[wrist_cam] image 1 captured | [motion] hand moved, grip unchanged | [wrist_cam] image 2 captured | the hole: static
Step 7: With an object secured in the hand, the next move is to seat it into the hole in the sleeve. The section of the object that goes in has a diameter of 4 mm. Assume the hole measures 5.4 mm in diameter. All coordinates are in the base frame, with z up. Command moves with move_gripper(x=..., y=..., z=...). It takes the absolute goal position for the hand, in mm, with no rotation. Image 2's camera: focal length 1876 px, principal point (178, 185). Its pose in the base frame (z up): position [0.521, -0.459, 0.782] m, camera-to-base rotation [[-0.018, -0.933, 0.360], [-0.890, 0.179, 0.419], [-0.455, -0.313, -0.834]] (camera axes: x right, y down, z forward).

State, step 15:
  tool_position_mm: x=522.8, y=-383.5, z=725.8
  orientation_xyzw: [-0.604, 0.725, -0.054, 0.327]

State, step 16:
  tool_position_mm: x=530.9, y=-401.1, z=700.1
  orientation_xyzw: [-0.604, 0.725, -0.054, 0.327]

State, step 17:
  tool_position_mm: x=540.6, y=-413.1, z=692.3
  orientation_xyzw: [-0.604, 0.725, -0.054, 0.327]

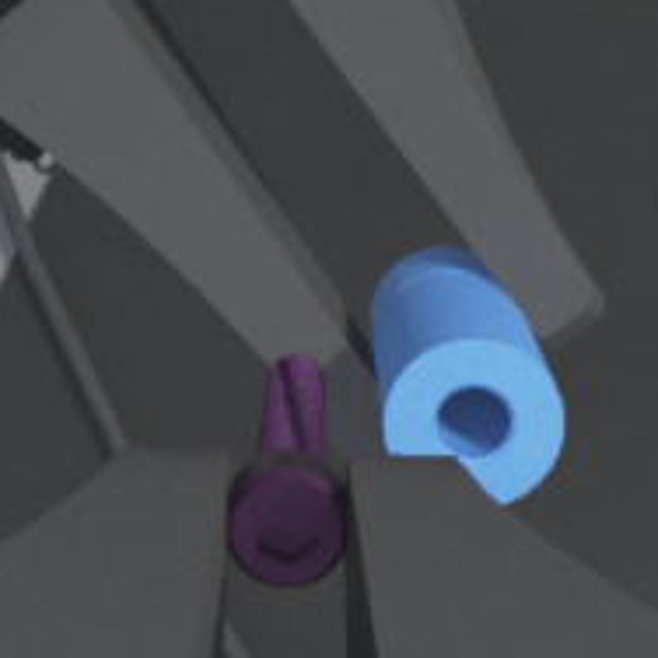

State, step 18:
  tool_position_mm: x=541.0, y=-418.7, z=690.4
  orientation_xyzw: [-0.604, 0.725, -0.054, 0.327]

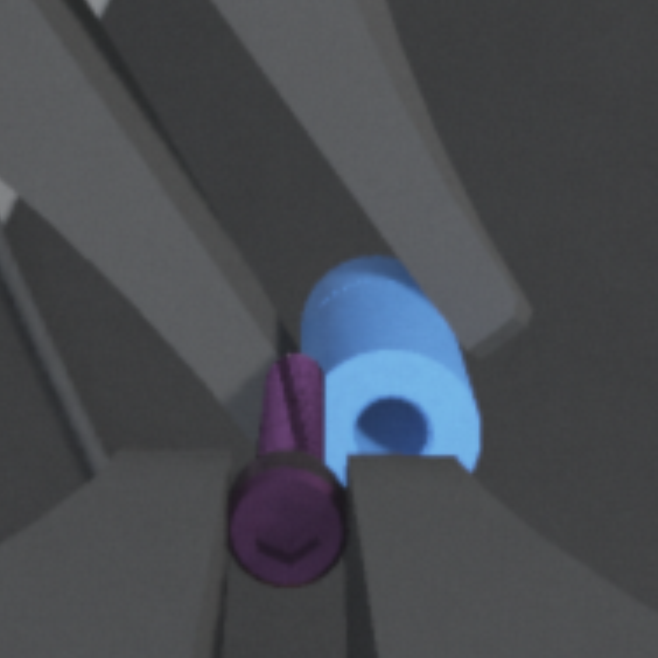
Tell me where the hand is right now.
x=541.0, y=-418.7, z=690.4
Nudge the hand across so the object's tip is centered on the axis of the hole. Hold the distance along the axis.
move_gripper(x=534.3, y=-423.0, z=684.0)
